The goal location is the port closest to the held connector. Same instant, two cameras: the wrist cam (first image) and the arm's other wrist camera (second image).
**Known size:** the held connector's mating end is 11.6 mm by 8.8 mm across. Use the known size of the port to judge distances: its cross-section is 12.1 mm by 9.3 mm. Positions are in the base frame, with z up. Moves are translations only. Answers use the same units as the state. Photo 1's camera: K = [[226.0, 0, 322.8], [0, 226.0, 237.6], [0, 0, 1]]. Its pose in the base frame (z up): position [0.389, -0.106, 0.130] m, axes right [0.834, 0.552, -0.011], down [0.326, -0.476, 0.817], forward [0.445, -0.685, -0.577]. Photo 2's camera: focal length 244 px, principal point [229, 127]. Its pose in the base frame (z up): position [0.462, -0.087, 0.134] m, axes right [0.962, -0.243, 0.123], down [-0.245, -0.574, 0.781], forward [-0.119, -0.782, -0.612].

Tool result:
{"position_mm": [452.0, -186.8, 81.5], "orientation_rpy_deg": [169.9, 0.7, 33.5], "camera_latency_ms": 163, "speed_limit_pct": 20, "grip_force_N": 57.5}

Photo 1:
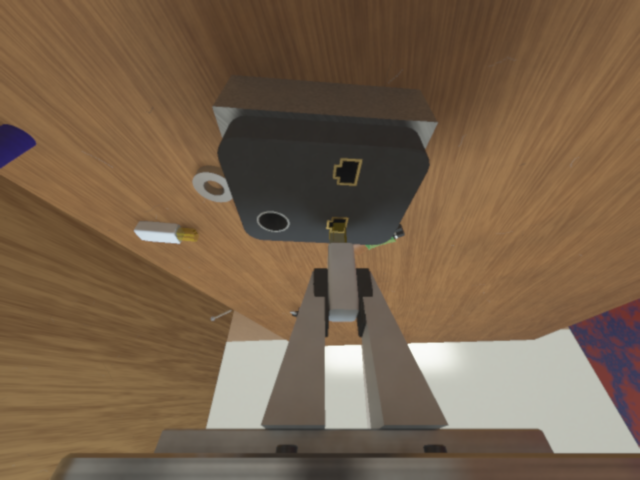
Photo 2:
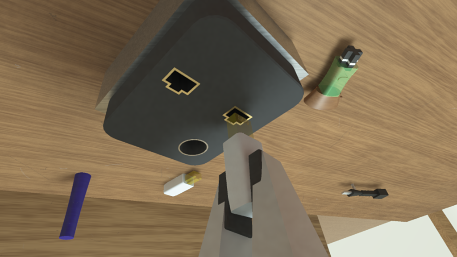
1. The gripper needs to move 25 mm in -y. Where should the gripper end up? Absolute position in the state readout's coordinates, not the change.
[452.0, -211.8, 81.5]
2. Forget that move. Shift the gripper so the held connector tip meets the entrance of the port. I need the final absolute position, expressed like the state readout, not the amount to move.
[452.0, -186.9, 78.4]
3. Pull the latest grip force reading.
57.5 N
